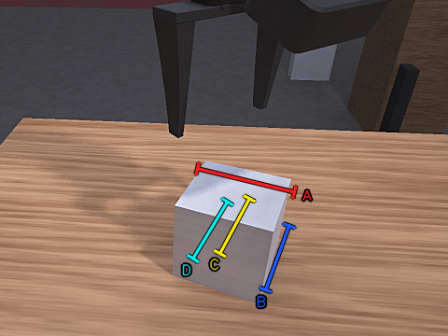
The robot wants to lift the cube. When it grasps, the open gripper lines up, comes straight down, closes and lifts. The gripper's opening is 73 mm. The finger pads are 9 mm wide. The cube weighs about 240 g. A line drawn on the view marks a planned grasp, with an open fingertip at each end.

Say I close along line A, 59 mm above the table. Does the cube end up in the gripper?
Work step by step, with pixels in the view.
Open fingertips: (197, 168) and (294, 192)
Way in: clear.
The fingers overlap it by 5 mm from their tips.
Width at the pads: 63 mm
Once gripped, the pads press on it head-on.
Weight: about 240 g
Center of mass: (231, 228), 25 mm horizontally from the middle of where it's gripped
The pads can hold that.
Answer: Yes.
